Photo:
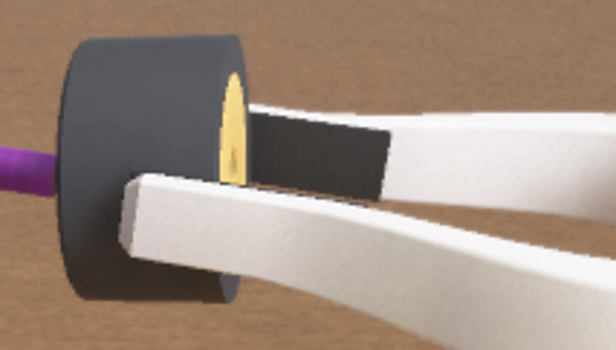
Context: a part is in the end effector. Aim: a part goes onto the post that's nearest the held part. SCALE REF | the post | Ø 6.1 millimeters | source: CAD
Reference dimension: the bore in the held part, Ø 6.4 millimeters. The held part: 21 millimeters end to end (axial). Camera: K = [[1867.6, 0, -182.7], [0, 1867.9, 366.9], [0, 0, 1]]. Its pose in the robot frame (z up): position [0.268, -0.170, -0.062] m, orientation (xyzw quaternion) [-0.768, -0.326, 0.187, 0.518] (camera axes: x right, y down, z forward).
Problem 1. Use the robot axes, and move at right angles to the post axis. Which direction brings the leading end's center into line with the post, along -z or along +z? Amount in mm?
-z, 1.4 mm

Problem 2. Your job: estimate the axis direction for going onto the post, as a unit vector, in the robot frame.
[-0.91, -0.42, 0.00]

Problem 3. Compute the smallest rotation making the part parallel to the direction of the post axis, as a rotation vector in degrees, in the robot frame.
[-4, 8, 0]

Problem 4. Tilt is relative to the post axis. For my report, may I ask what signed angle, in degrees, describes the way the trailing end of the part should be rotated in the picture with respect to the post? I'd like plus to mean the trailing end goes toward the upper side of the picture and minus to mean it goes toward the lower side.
-8°

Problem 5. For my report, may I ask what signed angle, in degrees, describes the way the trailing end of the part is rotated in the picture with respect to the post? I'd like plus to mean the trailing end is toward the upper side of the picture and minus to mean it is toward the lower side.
+8°

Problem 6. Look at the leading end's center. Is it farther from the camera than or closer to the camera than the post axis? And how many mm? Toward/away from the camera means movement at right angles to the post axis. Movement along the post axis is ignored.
Unclear from this view: probably between 4.0 mm closer and 6.0 mm farther. A closer look or another angle would help.

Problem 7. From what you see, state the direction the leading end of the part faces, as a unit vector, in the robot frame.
[-0.90, -0.42, -0.15]

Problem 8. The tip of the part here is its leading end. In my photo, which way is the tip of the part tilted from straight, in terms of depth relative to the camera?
Away from the camera

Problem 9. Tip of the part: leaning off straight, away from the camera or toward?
Away
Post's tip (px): (55, 176)
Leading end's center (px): (83, 170)
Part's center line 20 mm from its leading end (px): (228, 169)
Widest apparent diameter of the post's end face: 44 px
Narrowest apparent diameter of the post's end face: 8 px
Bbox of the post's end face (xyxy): [50, 155, 61, 198]
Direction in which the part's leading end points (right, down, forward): [-0.94, -0.03, 0.34]
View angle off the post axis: 80 degrees
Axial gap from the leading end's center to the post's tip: 3.8 mm
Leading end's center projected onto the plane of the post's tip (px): (56, 166)
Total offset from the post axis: 1.4 mm
